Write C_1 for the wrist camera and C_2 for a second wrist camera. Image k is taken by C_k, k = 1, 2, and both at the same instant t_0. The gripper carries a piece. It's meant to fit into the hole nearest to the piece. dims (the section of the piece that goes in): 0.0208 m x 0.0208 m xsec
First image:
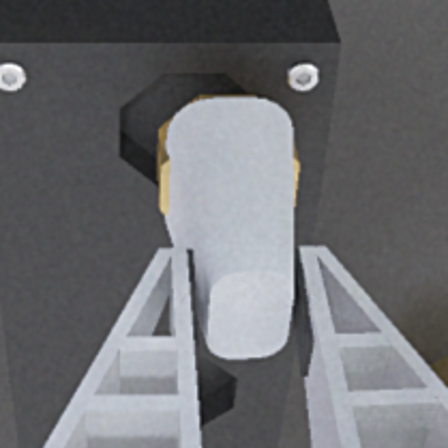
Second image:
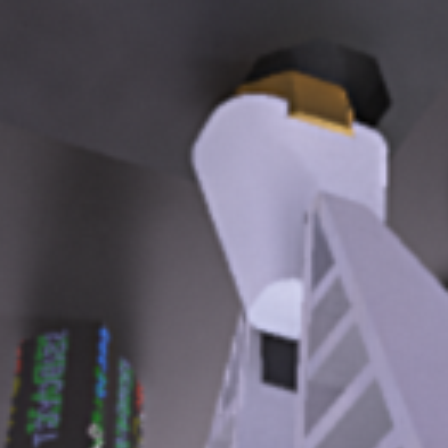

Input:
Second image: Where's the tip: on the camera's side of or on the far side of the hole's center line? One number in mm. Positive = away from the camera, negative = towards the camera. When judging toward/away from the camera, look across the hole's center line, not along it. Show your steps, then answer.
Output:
The second image: tip at [285, 124], hole at [312, 103]
The first image: tip at [222, 146], hole at [191, 133]
Let g be the gap along the axis, d the offset away from the second image's camera, and s the offset to the right in the second image
s ≈ -4.6 mm
In the second image it looks 2.5 mm out along the axis: 0.62 g + 0.78 d + 0.02 s = 2.5
In the first image it looks 2.4 mm out along the axis: 0.61 g - 0.37 d - 0.7 s = 2.4
Solving: g = 0.5 mm, d = 3.0 mm
Answer: 3.0

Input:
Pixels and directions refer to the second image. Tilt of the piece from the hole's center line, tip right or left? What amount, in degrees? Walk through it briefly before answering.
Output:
Tip at [285, 124]
20 mm back along its center line: [299, 216]
If it were straight, that would be at [297, 213]
The difference has a component of 1.1 px right
At about 7.11 px/mm, that's 1.1 / 7.11 = 0.2 mm
Its tail end leans asin(0.2 / 20) = 1° that way, so its tip points left
Answer: Left, 1°

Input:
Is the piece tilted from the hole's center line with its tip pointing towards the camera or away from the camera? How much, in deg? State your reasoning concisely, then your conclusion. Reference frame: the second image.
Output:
If it were straight, the piece would be seen about 40° from end-on
It's seen about 42° from end-on
Its tail end leans 42 - 40 = 2° away from the camera, so its tip points towards the camera
Answer: Towards, 2°

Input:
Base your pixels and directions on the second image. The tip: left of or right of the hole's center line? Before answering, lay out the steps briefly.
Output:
Tip at [285, 124], hole at [312, 103]
Gap along the axis ≈ 0.5 mm
Pushed straight in, it lands at [284, 122]
Its miss has a component of 29.9 px left
Scale that way ≈ 6.48 px/mm
Offset = 29.9 / 6.48 = 4.6 mm
Answer: Left
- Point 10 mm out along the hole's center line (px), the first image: [194, 174]
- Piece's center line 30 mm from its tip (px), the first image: [243, 277]
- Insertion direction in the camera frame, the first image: [0.00, -0.59, 0.80]
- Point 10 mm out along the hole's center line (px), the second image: [319, 144]
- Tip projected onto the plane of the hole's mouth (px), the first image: [222, 144]
